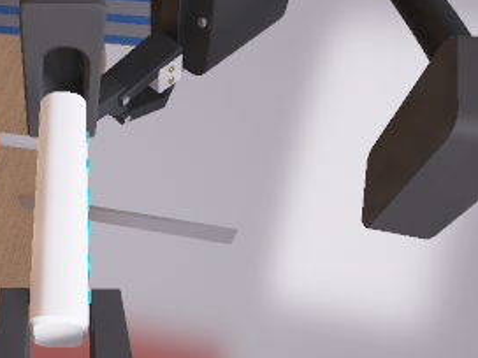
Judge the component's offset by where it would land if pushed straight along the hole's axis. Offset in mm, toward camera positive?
4.3 mm
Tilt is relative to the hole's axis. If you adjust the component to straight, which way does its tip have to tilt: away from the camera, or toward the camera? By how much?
Away from the camera, 7 degrees
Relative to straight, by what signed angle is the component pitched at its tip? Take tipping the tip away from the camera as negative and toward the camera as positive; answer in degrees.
+7°
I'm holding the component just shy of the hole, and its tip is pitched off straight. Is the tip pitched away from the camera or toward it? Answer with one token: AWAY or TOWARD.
TOWARD
